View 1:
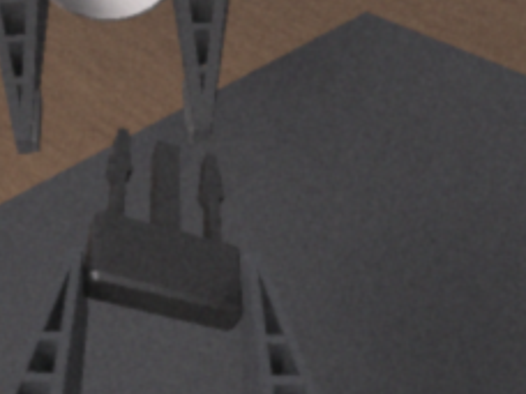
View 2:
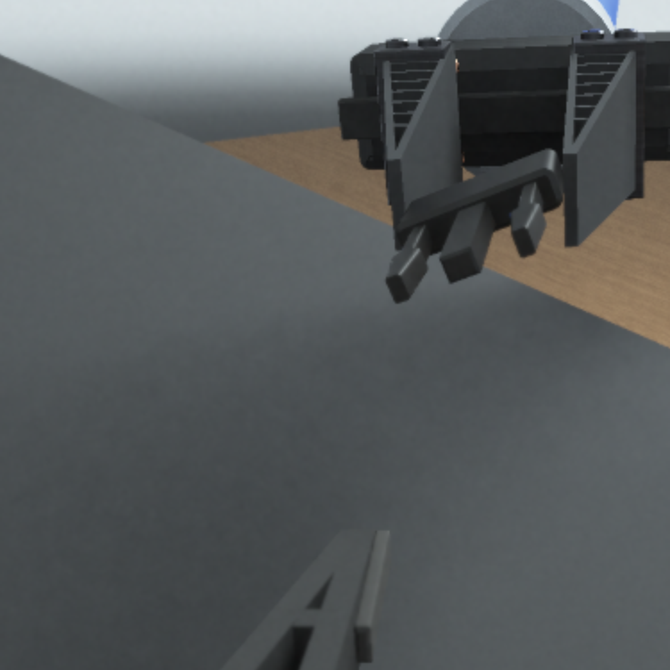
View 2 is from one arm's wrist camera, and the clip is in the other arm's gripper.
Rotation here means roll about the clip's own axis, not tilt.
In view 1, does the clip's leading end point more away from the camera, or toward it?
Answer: away
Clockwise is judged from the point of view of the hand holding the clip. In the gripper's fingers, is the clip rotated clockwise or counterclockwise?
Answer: clockwise
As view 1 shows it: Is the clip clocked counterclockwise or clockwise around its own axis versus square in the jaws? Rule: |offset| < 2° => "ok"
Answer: clockwise
